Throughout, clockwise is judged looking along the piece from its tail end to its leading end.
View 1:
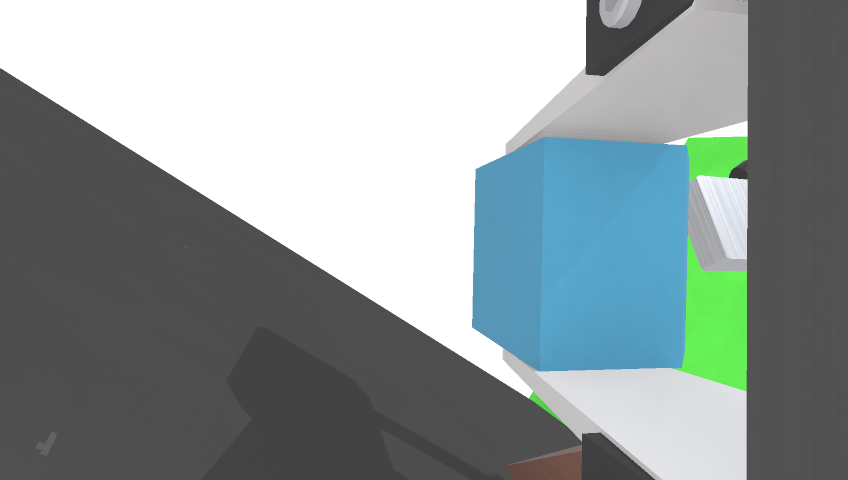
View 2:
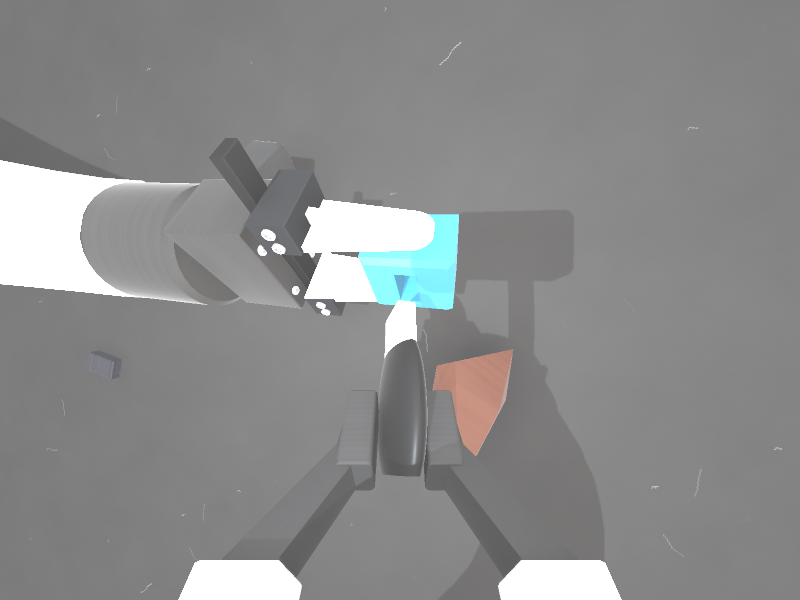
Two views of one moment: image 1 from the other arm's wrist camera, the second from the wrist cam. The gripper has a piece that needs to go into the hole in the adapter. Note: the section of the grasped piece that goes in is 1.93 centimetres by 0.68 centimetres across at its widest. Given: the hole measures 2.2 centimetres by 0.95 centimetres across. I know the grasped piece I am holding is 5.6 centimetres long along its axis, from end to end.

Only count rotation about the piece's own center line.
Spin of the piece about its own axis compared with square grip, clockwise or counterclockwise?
Clockwise

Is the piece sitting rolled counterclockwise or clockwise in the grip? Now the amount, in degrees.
Clockwise, 17 deg
